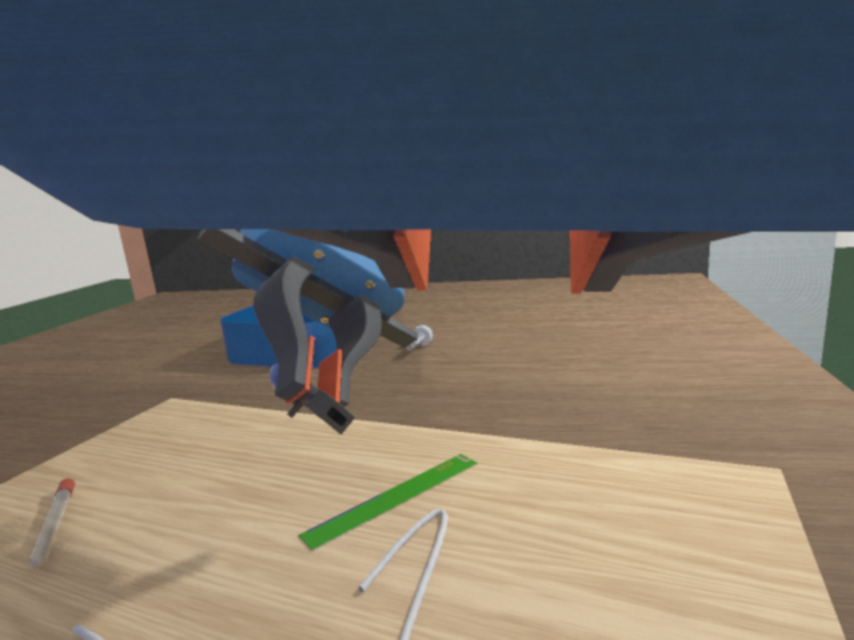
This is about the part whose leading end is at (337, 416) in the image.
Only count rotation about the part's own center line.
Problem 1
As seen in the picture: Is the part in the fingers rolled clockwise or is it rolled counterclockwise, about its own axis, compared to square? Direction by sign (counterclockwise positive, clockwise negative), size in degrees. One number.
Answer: -16
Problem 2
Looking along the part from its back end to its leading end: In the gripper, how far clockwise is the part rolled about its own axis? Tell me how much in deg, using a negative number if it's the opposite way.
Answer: -16
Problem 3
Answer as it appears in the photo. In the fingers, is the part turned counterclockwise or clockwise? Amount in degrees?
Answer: Clockwise, 16 degrees
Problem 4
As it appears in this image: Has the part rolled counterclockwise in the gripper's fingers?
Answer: No
